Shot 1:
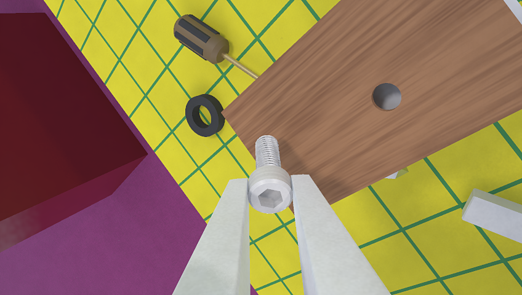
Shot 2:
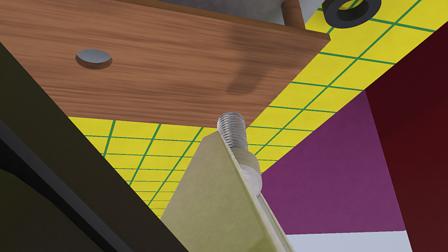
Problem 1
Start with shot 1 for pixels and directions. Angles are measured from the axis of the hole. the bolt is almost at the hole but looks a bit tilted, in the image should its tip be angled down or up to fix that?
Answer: its tip should be angled down.
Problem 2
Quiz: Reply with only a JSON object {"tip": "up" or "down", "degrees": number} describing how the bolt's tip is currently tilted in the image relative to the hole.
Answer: {"tip": "up", "degrees": 10}
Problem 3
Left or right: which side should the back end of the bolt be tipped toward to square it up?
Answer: Left
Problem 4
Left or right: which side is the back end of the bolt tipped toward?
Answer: Right
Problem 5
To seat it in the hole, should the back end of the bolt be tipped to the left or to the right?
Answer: left
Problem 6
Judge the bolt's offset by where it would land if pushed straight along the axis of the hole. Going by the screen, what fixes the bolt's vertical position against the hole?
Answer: Bring it higher
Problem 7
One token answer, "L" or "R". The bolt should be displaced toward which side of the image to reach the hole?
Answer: R
